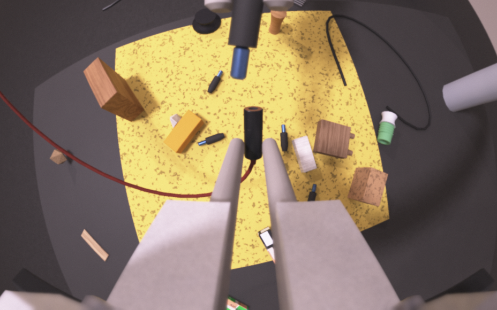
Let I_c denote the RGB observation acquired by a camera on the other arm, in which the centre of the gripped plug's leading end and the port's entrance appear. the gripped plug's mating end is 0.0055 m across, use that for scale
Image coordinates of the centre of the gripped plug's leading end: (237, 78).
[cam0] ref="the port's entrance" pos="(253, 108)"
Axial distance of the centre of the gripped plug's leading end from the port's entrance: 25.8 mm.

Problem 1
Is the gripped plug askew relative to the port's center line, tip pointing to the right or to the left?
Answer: Left
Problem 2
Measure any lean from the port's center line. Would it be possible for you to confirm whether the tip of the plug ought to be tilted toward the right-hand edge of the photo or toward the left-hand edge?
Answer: It ought to be tilted toward the right-hand edge.
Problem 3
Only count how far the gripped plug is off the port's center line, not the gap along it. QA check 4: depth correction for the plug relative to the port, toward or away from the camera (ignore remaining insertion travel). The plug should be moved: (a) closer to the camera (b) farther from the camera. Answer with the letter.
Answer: b
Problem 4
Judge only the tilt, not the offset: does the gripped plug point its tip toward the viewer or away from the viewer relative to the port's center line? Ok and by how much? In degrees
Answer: 1° toward
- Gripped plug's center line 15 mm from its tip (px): (243, 34)
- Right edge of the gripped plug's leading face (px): (243, 79)
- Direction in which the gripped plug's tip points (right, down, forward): [-0.14, 0.89, 0.43]
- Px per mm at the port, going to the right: 1.6
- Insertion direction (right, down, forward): [0.00, 0.89, 0.45]
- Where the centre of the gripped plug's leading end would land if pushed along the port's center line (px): (239, 148)
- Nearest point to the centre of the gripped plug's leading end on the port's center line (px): (253, 66)
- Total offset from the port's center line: 55 mm
